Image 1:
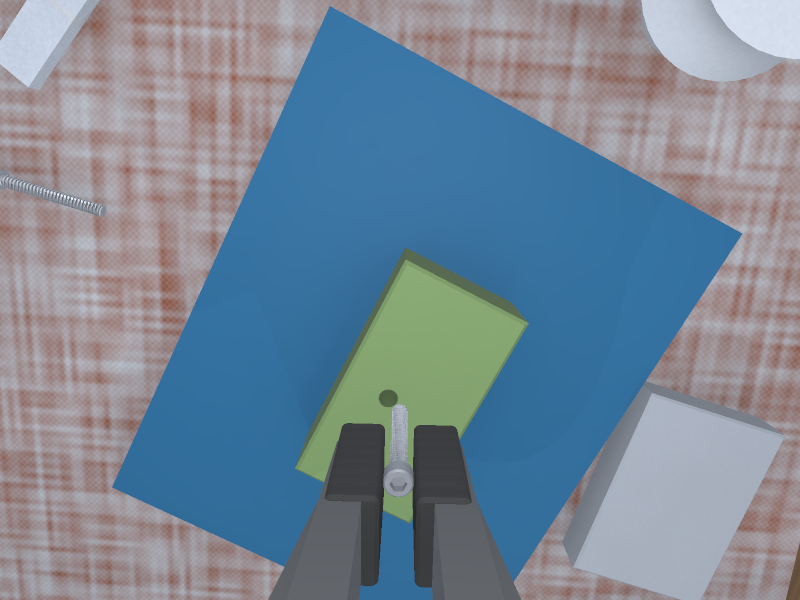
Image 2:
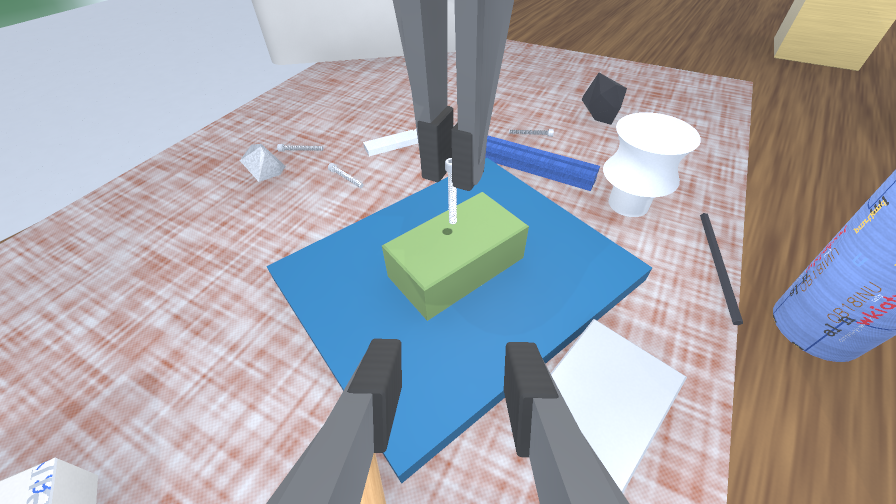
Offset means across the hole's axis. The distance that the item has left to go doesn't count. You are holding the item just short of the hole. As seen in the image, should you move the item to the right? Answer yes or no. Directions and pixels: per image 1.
No
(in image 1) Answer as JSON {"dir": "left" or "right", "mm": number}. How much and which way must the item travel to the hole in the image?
{"dir": "left", "mm": 2.4}
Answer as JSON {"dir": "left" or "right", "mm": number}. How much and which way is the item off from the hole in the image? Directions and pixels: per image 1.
{"dir": "right", "mm": 2.4}
